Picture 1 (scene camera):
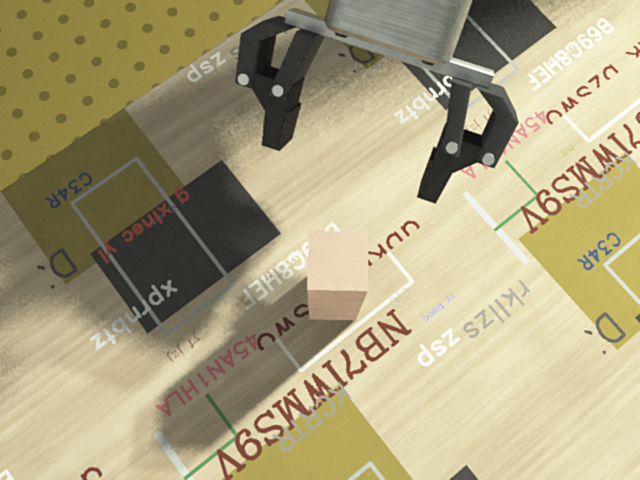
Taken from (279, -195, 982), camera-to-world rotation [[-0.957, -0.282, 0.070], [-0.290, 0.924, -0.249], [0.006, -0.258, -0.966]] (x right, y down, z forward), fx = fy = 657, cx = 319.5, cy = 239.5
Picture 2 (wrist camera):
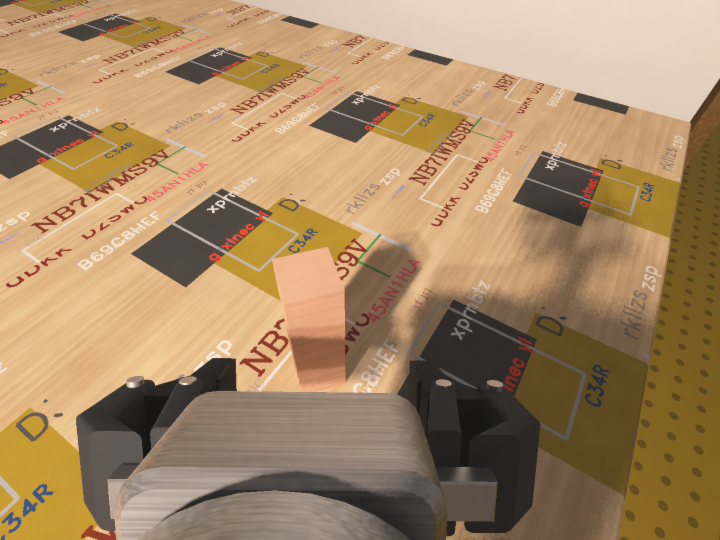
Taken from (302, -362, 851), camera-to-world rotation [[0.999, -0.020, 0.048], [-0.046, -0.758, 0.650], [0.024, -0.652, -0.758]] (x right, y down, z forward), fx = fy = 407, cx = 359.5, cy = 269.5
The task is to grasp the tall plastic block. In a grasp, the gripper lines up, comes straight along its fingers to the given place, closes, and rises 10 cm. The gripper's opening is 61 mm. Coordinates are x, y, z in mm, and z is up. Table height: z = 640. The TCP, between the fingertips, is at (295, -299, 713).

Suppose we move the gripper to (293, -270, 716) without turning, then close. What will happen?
It slips out as the fingers close.

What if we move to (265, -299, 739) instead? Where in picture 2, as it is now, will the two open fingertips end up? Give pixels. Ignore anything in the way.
(119, 354) and (320, 356)
